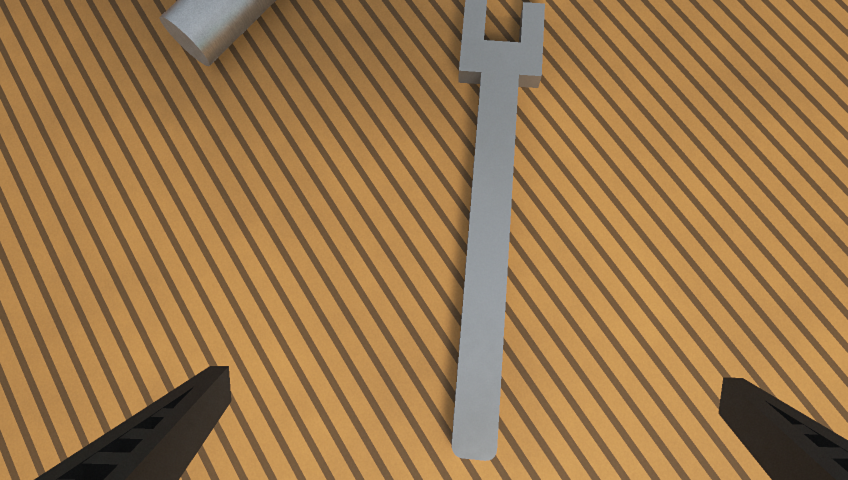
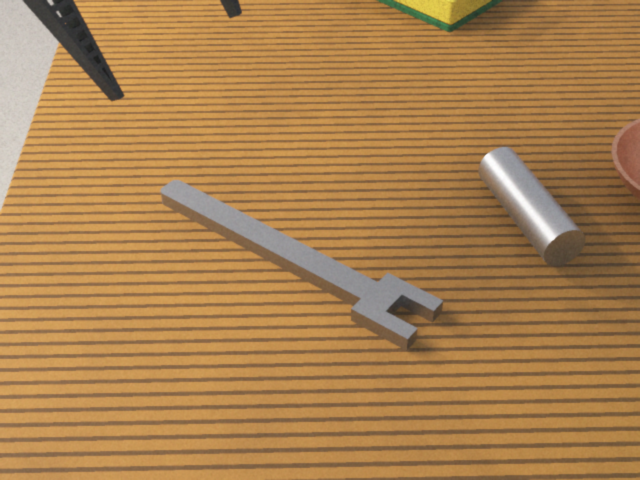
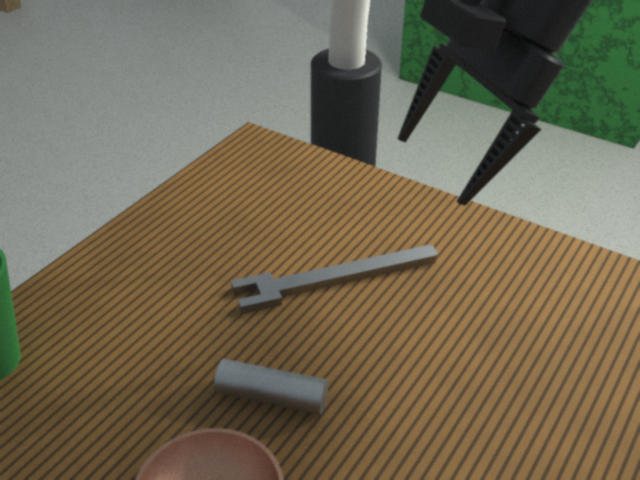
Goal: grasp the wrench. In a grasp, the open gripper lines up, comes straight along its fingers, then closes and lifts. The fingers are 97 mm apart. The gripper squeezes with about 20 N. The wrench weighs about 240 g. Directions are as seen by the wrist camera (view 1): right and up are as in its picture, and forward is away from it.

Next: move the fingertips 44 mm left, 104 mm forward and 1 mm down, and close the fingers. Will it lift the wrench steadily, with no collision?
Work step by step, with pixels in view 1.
Open fingertips: [205, 319] and [461, 324]
Their height above the table: 6 mm
Way in: a finger hits the wrench at [469, 341].
Answer: No.

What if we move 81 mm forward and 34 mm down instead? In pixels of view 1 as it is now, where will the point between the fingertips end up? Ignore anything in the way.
[450, 429]

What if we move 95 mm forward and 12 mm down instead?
[450, 354]

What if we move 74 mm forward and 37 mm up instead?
[453, 216]
